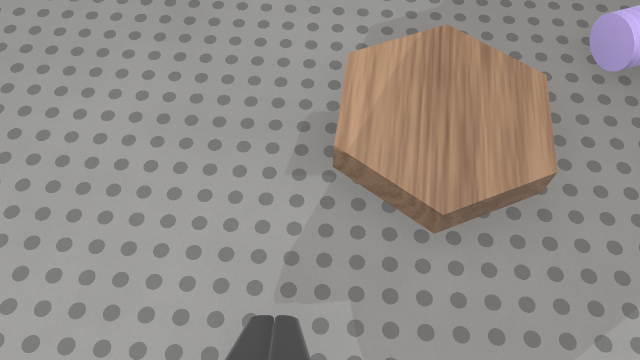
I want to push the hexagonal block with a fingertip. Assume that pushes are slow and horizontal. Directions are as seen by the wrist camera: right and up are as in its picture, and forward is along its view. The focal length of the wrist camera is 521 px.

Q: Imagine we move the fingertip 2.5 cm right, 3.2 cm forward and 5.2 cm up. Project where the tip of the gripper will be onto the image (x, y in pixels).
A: (362, 128)

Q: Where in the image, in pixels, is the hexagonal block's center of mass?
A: (441, 120)

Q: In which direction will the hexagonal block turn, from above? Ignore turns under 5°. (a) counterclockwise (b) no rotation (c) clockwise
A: c
